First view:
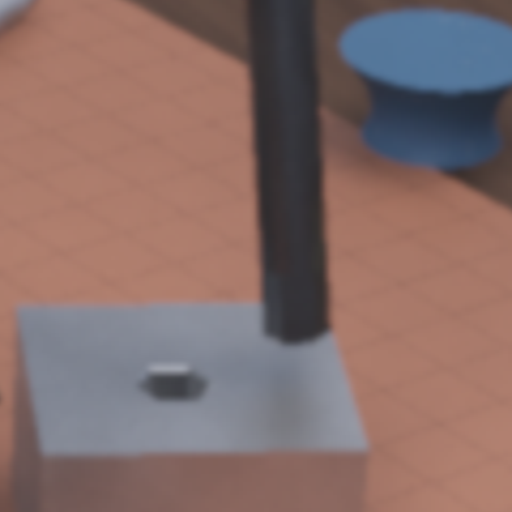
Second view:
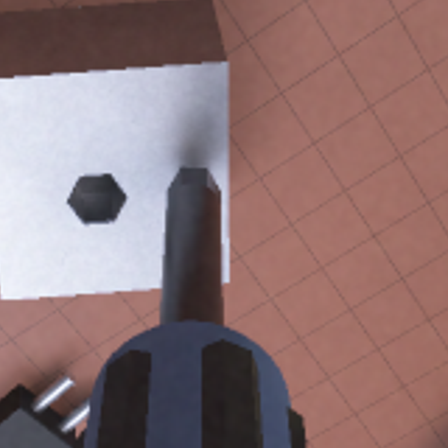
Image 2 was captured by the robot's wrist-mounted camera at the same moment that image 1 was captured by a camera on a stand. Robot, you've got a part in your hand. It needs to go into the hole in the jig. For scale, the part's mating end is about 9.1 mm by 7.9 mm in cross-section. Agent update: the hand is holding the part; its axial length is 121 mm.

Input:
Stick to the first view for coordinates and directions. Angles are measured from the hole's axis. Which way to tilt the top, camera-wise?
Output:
Toward the camera.
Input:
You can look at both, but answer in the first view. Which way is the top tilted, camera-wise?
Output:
Away from the camera.
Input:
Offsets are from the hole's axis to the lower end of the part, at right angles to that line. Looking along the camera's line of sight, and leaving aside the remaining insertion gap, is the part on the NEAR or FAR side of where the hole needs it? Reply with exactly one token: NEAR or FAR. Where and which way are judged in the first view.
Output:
FAR
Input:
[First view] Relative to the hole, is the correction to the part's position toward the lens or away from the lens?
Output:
Toward the lens
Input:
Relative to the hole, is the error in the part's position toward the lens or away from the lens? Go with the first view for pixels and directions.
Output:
Away from the lens
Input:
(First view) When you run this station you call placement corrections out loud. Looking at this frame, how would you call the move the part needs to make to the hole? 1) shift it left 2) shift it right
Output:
1
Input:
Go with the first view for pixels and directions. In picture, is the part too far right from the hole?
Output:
Yes
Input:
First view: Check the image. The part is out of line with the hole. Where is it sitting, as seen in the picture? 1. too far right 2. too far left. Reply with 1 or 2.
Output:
1
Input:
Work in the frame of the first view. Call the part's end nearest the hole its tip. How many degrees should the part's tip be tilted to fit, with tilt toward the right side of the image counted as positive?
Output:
-6°
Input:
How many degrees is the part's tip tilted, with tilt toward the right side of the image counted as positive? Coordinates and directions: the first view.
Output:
6°
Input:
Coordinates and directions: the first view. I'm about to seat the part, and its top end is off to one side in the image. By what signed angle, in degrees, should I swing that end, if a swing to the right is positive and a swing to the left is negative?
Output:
6°
